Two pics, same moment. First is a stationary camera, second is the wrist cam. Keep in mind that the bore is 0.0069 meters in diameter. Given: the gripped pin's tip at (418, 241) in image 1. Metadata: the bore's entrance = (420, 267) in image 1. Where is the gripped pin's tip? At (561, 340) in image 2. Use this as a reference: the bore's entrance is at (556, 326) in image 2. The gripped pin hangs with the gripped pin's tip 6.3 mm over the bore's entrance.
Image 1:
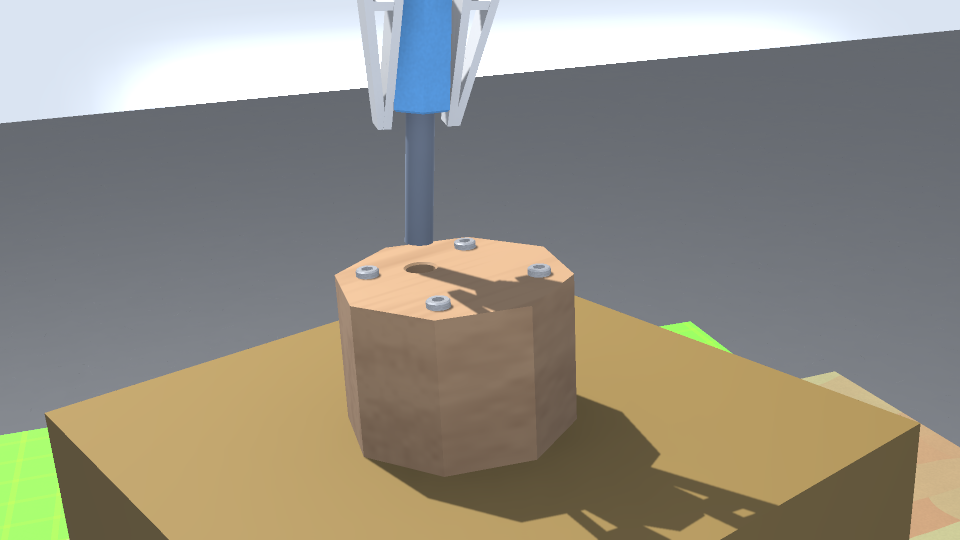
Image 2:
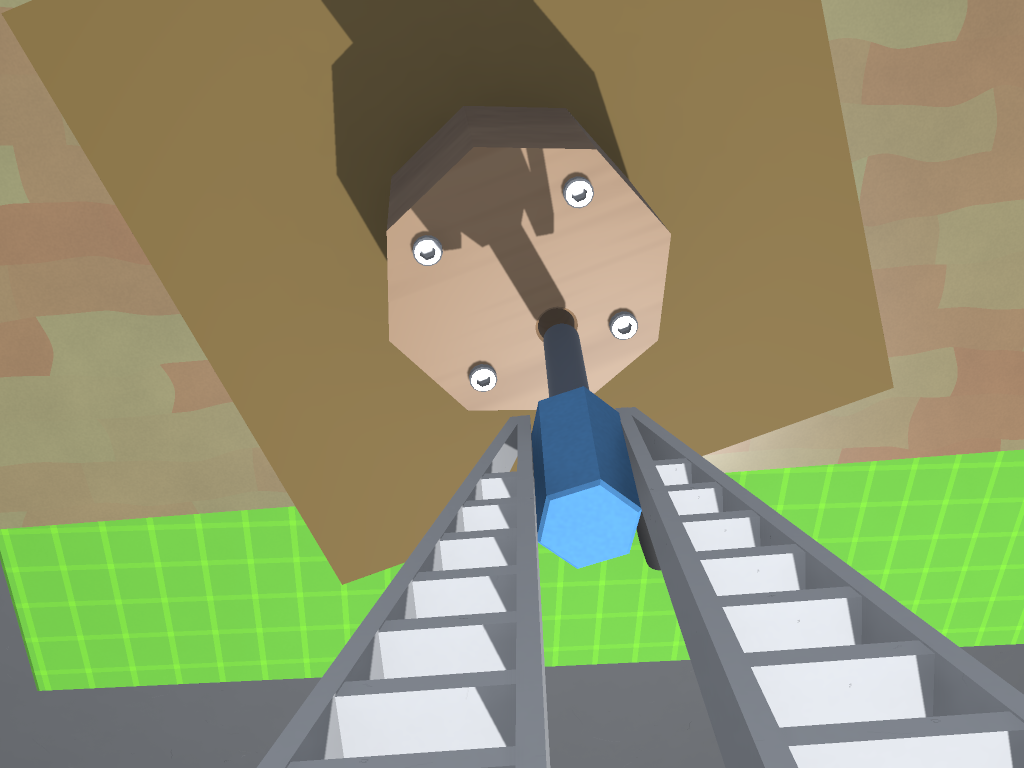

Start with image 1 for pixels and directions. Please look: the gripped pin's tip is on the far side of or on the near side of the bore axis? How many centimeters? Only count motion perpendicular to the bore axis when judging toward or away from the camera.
near side, 0.01 cm
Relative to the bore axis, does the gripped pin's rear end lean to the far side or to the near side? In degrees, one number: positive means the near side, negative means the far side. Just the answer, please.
-1
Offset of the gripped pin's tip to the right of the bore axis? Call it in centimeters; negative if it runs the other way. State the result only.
0.00
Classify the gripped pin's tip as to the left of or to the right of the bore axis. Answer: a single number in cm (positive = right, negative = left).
0.00
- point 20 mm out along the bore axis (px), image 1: (414, 183)
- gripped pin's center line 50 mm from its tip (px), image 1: (421, 18)
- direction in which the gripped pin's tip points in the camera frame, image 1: [-0.03, 0.95, 0.31]
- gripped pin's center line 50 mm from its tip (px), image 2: (584, 500)
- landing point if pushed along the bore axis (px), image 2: (556, 326)
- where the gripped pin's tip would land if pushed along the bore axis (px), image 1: (420, 267)
